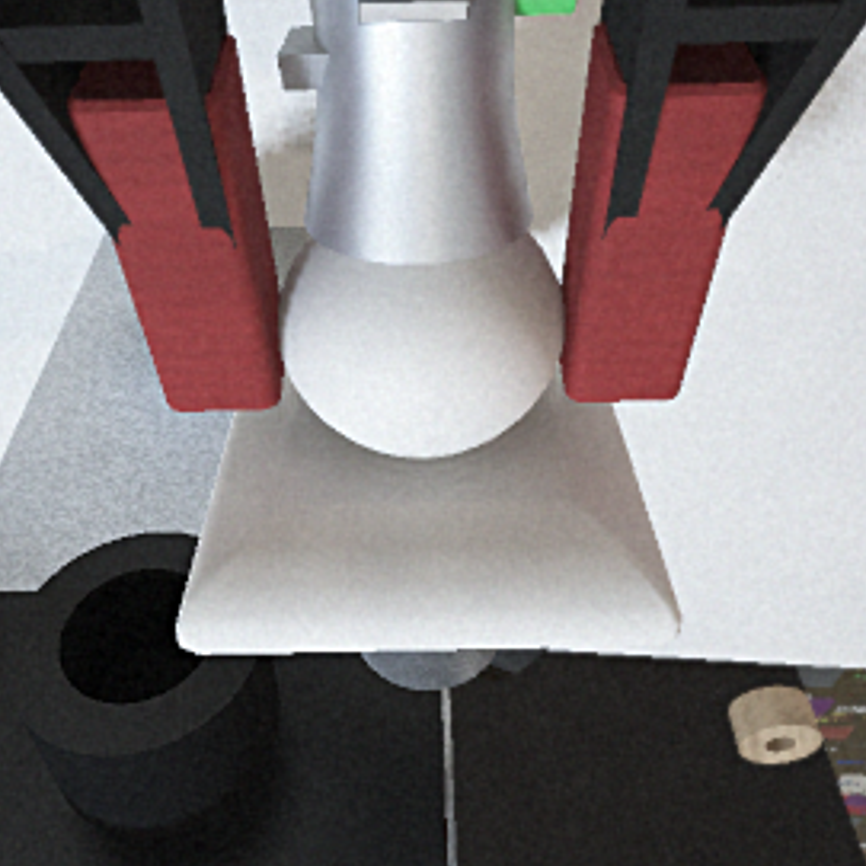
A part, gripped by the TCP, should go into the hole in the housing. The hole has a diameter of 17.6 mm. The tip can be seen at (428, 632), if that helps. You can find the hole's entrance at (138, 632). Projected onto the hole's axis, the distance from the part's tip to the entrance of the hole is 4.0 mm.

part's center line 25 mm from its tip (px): (423, 453)
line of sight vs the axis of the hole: 36 degrees
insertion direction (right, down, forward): [0.00, 0.76, 0.65]
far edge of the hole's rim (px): (136, 570)
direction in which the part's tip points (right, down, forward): [0.03, 0.84, 0.54]

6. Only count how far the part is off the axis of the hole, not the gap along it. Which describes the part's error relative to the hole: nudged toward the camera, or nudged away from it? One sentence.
It's nudged toward the camera.

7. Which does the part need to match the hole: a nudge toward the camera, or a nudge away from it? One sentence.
It needs a nudge away from the camera.
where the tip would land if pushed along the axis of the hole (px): (427, 651)

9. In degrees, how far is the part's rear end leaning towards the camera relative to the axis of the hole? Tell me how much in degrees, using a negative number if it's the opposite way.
-8

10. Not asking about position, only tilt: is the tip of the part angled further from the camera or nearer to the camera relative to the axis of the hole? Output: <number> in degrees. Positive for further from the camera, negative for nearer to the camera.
-8
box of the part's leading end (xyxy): [359, 581, 497, 690]
